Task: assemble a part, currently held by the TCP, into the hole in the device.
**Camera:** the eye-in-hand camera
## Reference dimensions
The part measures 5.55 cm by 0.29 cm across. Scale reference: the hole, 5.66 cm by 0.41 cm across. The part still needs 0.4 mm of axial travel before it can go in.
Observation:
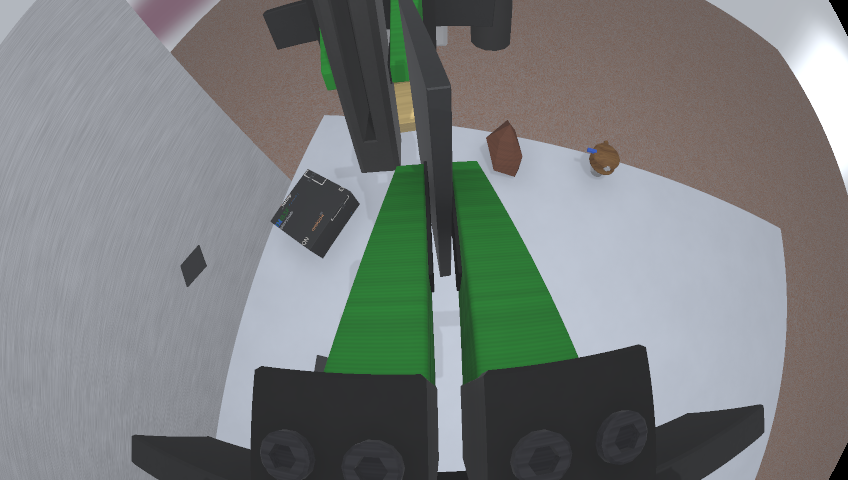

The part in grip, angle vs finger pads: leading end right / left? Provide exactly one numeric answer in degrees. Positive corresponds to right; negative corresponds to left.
-6
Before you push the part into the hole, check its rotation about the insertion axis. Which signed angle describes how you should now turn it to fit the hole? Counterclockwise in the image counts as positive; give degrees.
-2°
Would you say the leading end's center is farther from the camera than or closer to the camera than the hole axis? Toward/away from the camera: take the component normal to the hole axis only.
farther
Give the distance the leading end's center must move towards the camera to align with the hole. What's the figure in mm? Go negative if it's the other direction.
+3.9
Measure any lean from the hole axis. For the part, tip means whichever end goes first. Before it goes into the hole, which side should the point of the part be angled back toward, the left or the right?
It should be angled back toward the right.
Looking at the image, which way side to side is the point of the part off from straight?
Left
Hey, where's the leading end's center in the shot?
[415, 86]
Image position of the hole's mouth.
[353, 68]
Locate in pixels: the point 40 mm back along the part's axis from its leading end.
[439, 193]
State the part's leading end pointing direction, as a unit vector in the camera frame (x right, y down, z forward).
[-0.11, -0.86, 0.49]
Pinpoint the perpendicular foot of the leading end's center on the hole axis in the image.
[353, 69]
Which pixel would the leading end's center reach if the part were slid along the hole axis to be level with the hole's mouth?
[415, 86]
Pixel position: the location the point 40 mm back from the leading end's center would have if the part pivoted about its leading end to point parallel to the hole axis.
[419, 194]
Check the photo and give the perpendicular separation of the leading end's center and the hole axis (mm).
18.3 mm
